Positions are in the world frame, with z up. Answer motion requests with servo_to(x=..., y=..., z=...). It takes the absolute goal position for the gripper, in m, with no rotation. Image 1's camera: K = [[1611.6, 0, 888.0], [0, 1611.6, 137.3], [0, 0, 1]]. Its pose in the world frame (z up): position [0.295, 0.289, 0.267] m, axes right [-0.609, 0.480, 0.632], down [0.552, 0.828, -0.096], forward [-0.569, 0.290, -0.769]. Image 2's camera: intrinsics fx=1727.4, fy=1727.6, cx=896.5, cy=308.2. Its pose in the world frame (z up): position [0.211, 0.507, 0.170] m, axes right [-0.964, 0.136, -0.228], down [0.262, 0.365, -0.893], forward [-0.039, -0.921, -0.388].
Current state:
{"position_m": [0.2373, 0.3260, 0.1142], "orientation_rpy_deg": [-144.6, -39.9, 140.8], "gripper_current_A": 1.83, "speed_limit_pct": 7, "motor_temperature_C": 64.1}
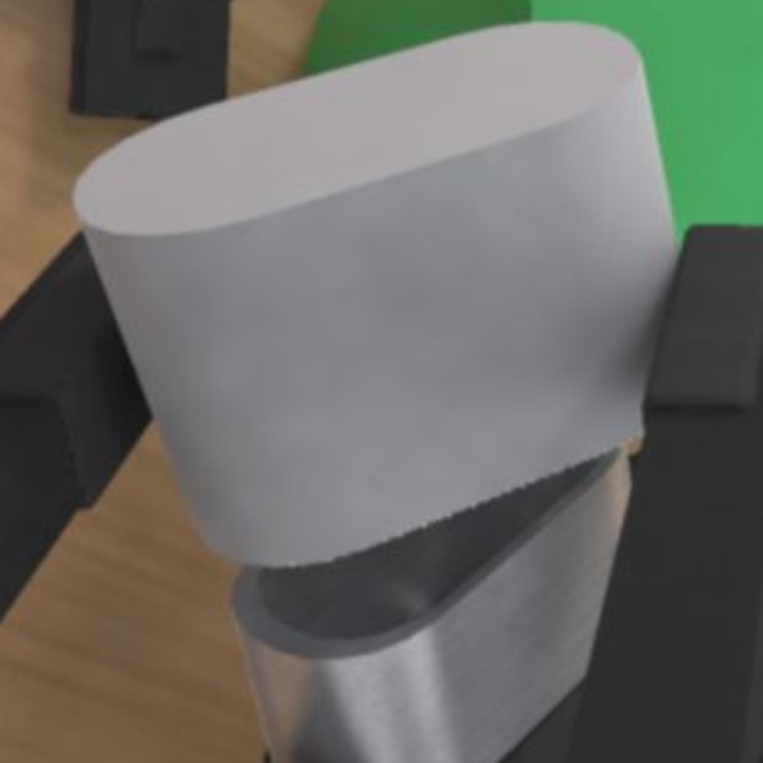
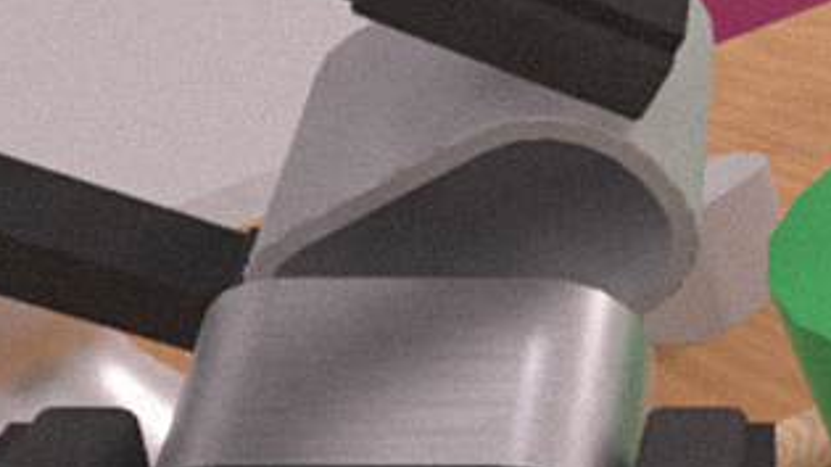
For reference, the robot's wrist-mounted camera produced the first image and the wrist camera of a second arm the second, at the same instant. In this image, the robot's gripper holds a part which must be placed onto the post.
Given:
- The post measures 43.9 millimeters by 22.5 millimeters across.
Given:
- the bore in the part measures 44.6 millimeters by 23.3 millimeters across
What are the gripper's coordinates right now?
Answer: [0.2373, 0.3260, 0.1142]
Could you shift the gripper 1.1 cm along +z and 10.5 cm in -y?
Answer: servo_to(x=0.2373, y=0.2210, z=0.1252)
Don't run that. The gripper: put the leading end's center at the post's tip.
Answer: servo_to(x=0.2418, y=0.3329, z=0.1096)
